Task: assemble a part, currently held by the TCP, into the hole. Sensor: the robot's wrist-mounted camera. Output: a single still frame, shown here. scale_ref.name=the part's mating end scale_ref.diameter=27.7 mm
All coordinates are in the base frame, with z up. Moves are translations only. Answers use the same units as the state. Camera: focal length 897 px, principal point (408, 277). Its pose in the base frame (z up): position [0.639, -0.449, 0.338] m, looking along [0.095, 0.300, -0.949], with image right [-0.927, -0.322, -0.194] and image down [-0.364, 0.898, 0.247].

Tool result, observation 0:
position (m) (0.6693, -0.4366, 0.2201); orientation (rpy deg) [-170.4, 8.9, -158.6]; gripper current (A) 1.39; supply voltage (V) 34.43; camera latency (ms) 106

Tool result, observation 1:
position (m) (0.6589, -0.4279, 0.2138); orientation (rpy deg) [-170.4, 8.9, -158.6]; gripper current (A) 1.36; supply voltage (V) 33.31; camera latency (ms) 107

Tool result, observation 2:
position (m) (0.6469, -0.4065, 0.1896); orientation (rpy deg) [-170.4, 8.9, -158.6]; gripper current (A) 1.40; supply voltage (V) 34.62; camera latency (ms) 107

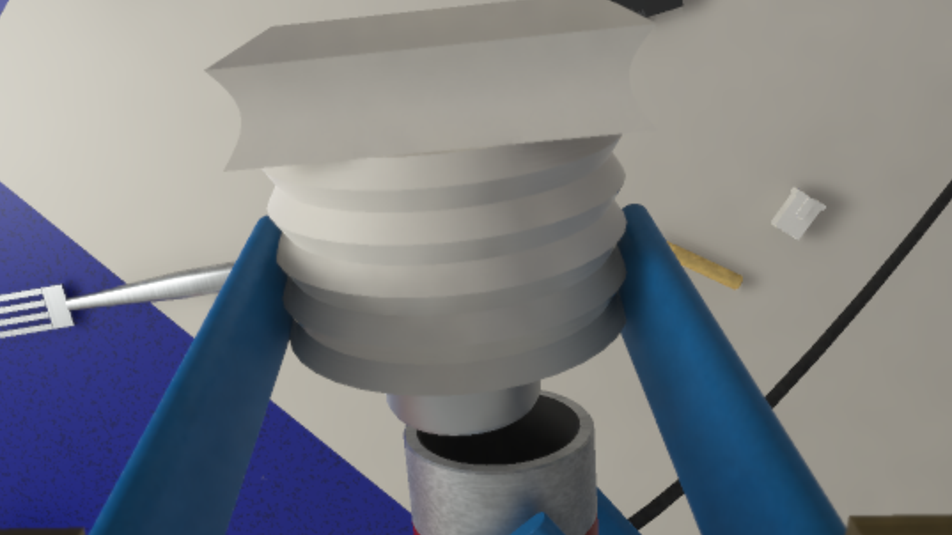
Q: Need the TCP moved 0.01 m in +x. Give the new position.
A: (0.6569, -0.4065, 0.1896)
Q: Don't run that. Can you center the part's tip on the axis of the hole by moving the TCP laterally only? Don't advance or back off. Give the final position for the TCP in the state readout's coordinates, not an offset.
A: (0.6426, -0.4088, 0.1829)
